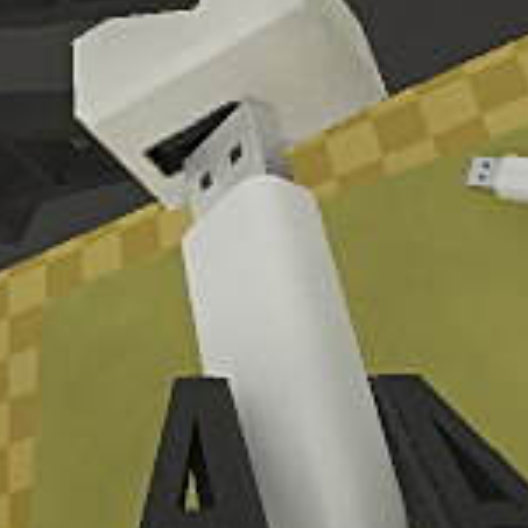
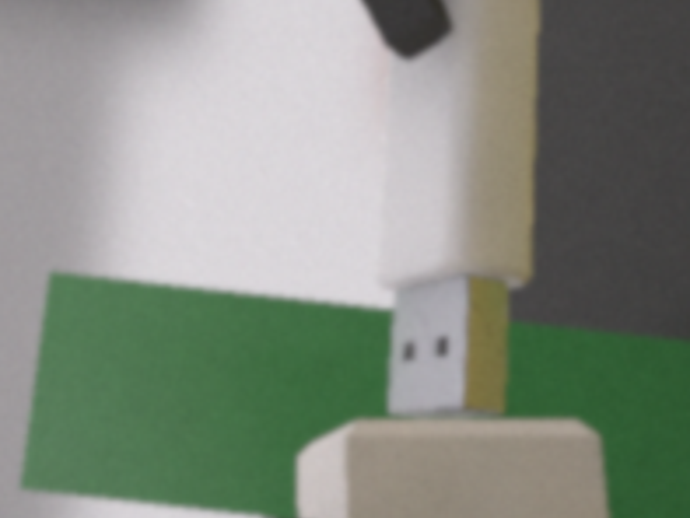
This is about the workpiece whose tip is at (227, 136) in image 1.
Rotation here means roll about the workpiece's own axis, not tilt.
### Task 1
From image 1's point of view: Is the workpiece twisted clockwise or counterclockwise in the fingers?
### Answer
clockwise
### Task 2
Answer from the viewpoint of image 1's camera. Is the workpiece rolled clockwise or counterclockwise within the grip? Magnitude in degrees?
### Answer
32 deg clockwise
